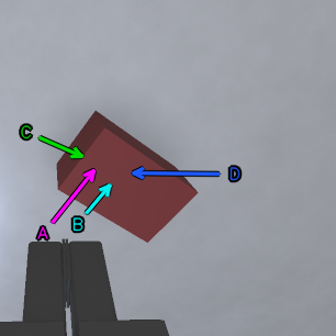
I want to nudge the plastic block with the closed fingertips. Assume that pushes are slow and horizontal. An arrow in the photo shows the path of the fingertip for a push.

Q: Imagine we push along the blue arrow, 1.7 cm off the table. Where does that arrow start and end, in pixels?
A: From [218, 173] to [133, 173]

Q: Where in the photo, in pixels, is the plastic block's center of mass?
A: [121, 177]

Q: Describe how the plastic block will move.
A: It slides along with almost no turn.
